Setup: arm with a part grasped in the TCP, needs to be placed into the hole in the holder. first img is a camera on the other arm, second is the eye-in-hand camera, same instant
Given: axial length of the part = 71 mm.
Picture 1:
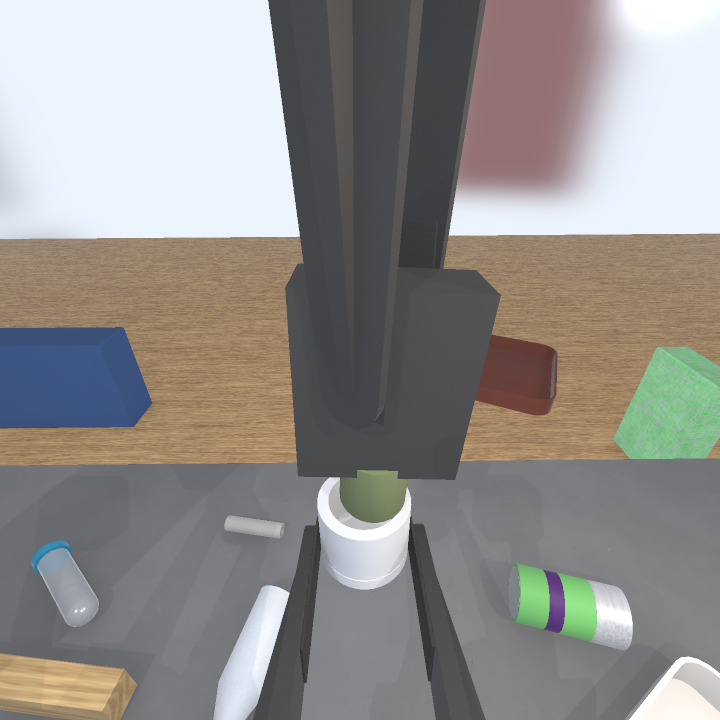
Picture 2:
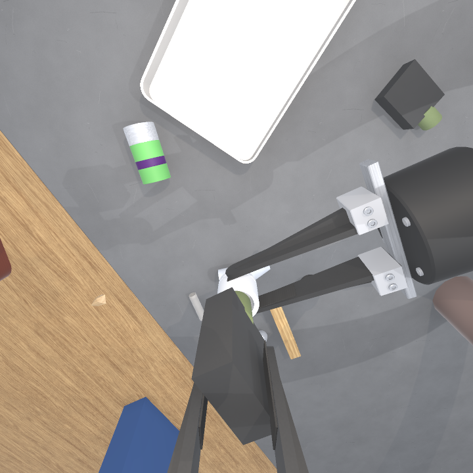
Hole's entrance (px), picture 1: (364, 498)
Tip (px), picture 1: (372, 495)
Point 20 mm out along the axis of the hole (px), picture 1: (363, 450)
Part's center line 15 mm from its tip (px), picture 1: (375, 461)
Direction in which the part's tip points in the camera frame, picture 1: [-0.04, 0.86, 0.51]
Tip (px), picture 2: (235, 303)
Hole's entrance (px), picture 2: (237, 304)
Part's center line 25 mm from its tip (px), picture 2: (236, 328)
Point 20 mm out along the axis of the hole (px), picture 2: (237, 325)
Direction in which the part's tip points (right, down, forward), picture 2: [-0.02, -0.32, 0.95]
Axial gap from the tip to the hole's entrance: 1 mm
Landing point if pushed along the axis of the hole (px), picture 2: (235, 302)
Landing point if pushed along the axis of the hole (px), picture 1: (372, 497)

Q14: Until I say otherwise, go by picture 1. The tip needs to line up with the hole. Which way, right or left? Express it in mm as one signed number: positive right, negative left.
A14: -3

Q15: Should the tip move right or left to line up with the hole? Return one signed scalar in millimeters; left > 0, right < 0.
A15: 3

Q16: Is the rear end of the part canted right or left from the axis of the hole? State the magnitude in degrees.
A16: 3 deg right

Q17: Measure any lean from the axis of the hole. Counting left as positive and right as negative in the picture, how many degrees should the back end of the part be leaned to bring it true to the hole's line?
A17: 3°

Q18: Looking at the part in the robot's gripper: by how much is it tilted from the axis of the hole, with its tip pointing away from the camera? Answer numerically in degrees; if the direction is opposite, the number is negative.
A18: 3

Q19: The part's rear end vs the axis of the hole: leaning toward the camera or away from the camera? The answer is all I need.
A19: Toward

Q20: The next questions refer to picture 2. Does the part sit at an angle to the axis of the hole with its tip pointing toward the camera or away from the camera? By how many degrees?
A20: 4 deg away
